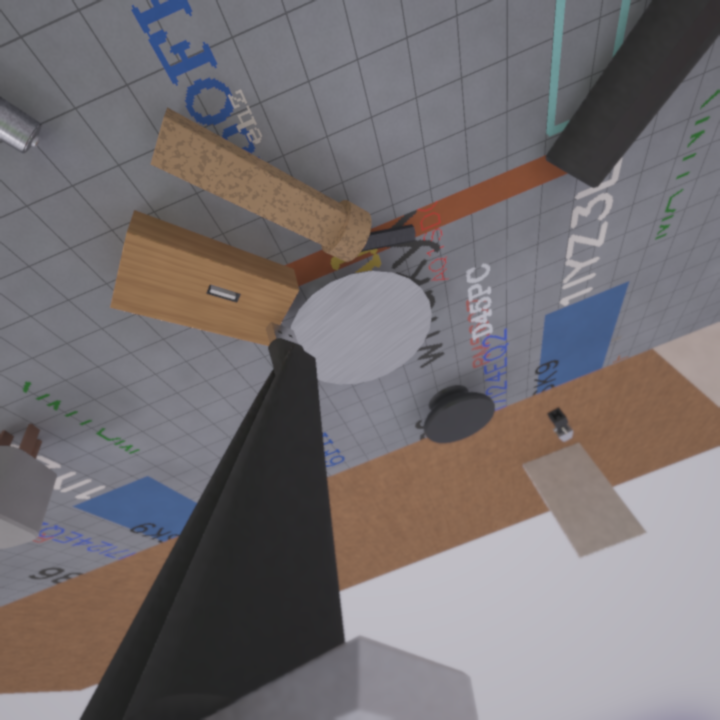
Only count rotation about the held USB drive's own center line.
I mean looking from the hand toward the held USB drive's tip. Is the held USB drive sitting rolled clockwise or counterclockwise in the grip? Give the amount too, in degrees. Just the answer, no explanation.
Clockwise, 0.1 deg
